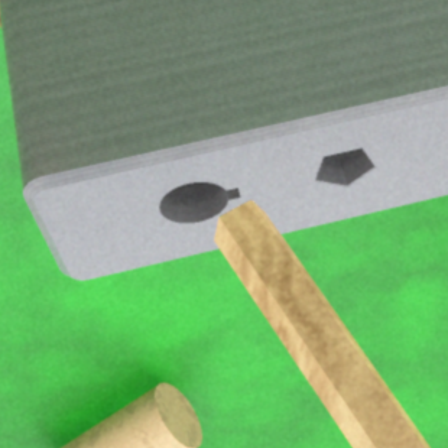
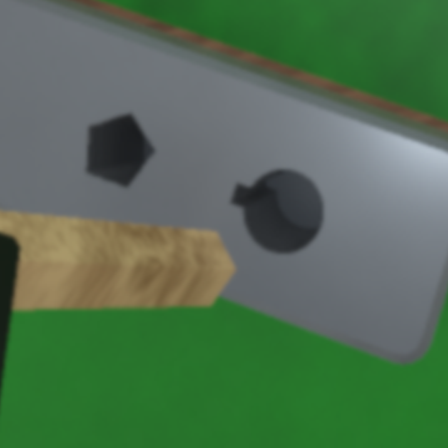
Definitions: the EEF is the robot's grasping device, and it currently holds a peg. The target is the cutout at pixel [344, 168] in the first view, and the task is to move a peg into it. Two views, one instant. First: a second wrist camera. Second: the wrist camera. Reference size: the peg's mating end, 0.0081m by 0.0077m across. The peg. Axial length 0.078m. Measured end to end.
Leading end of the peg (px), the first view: (238, 220)
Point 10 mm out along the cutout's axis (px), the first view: (360, 222)
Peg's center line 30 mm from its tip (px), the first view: (352, 387)
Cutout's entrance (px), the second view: (117, 150)
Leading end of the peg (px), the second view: (203, 267)
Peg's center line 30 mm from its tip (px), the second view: (57, 262)
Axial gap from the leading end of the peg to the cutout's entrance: 10.0 mm
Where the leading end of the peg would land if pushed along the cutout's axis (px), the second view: (219, 256)
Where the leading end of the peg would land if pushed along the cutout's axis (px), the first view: (224, 163)

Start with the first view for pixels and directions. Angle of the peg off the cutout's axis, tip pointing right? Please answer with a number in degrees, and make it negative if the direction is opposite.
-18

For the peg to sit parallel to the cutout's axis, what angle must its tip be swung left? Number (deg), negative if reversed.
-18

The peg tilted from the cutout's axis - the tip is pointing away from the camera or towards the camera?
Towards

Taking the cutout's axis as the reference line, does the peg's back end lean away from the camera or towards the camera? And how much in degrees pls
Away, 3°

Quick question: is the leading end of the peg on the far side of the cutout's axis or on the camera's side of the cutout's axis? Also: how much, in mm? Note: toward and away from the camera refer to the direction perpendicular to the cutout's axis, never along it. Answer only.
Camera's side, 8.3 mm

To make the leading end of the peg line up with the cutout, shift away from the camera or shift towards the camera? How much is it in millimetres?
Away, 8.3 mm

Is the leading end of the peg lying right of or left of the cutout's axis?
Left

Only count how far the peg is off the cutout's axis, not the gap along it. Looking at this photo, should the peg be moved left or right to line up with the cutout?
It should be moved right.

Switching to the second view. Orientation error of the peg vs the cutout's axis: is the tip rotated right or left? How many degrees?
Right, 16°

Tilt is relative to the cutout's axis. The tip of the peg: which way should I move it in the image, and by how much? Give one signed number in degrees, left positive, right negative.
16°
